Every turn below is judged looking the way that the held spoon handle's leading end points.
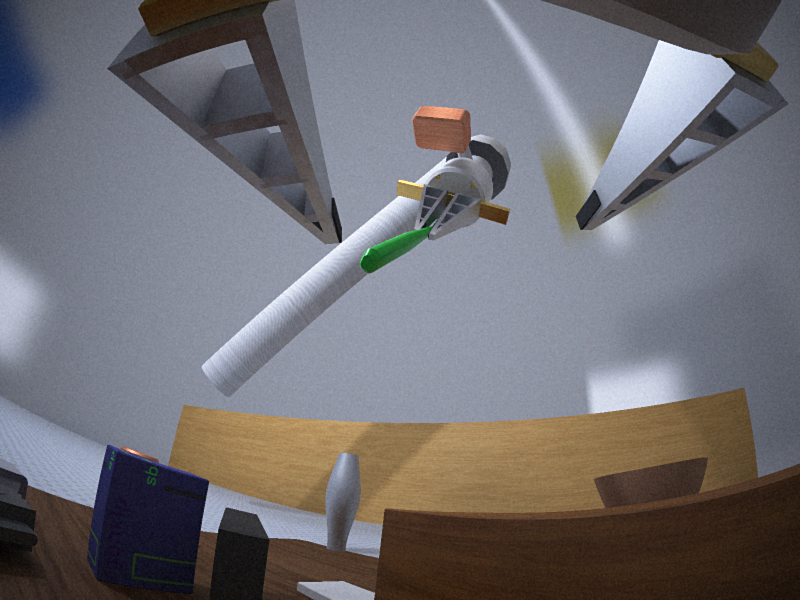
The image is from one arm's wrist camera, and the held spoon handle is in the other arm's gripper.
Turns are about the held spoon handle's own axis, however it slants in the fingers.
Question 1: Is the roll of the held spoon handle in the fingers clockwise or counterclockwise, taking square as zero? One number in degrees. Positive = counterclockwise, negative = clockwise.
17
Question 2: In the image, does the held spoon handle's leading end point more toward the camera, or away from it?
toward
